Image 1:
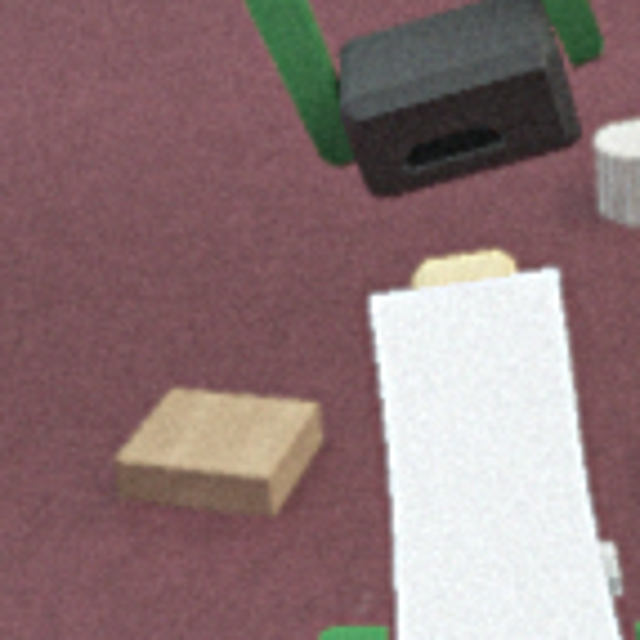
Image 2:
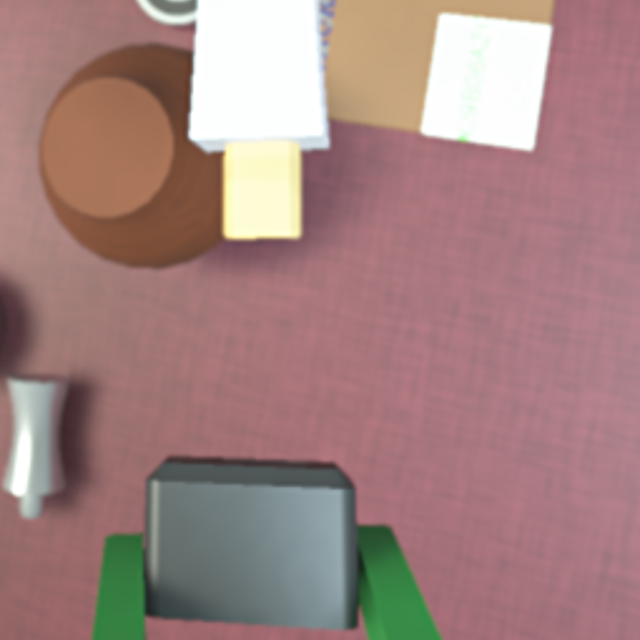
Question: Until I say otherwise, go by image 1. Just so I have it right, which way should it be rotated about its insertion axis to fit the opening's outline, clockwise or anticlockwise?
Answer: Anticlockwise

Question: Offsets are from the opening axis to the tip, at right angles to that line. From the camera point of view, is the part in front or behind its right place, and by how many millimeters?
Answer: In front, 3 mm

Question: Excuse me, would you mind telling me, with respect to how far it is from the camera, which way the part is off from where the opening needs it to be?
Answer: Too near the camera
